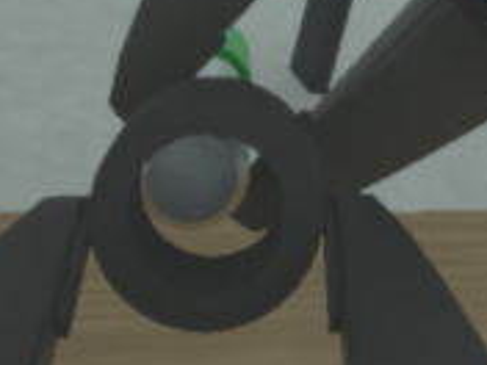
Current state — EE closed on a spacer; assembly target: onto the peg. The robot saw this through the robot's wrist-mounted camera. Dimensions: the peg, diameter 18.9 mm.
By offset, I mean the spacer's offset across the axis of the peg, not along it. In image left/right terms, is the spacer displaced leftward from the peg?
No
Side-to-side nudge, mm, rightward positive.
-3.7 mm
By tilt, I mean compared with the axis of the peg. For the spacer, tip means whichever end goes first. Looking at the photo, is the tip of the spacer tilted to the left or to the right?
To the right.
